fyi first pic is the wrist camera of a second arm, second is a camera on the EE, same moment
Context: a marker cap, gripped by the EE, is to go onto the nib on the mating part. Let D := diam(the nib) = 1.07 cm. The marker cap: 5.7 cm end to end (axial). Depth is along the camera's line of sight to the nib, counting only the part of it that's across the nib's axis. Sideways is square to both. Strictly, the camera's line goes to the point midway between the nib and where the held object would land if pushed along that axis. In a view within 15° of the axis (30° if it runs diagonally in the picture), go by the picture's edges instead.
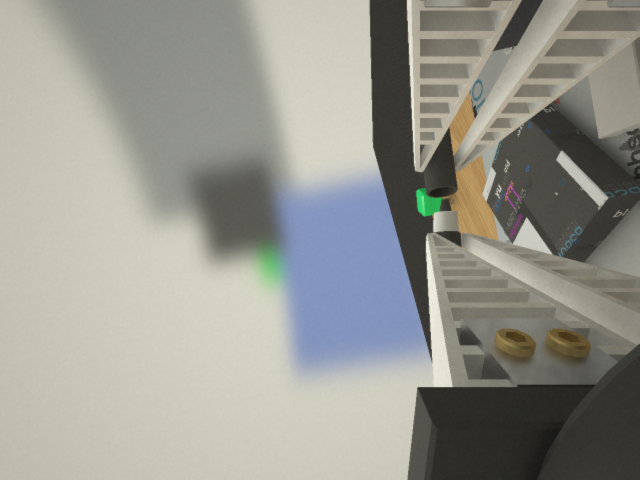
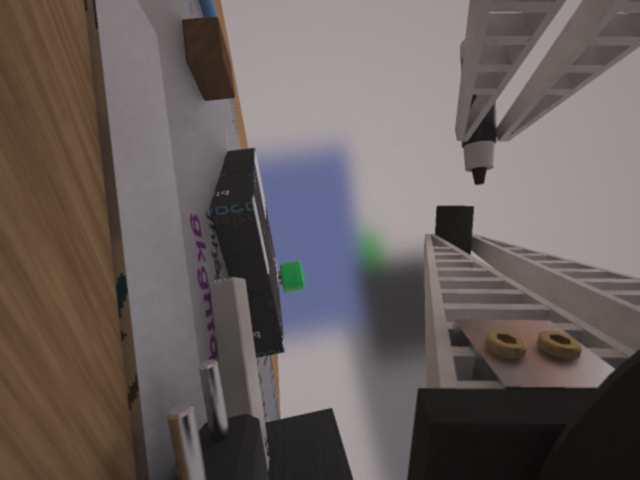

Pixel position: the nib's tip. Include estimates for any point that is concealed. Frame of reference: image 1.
(445, 199)
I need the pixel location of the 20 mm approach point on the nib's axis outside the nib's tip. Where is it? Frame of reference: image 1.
(443, 156)
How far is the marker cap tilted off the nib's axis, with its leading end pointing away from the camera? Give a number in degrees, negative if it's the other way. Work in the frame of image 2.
-10
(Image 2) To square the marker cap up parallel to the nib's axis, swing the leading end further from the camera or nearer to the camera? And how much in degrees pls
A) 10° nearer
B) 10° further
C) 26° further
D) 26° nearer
B
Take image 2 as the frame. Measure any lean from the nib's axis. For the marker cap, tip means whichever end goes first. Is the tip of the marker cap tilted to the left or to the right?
The tip is tilted to the right.
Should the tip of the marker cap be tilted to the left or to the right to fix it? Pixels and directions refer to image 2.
The tip should be tilted to the left.
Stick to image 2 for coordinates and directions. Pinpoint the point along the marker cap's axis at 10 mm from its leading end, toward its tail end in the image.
(453, 229)
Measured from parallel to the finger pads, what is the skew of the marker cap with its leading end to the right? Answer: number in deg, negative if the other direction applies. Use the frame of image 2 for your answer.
0
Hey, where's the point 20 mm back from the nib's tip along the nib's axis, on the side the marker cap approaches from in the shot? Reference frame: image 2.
(480, 236)
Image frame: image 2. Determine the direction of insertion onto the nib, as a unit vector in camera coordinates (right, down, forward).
[0.01, -1.00, 0.04]
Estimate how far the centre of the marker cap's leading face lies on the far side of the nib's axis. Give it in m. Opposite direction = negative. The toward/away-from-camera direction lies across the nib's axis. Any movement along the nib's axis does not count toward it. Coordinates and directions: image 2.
+0.0098
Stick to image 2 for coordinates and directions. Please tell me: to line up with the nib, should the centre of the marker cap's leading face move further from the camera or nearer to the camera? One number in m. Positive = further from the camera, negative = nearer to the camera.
-0.0098
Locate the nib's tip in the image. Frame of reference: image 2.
(479, 183)
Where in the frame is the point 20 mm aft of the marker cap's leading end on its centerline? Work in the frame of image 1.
(437, 155)
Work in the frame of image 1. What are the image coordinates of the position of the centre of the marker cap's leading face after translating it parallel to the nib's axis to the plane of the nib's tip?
(442, 205)
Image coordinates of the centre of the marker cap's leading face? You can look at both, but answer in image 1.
(441, 192)
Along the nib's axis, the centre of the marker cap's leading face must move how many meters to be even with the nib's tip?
0.0065 m
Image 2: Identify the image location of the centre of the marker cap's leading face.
(454, 205)
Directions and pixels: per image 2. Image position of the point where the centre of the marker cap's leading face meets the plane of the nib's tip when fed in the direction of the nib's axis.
(454, 190)
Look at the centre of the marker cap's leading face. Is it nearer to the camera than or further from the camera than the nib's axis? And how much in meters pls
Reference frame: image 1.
Further, 0.0131 m
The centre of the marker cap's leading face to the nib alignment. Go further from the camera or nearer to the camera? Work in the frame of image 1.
Nearer
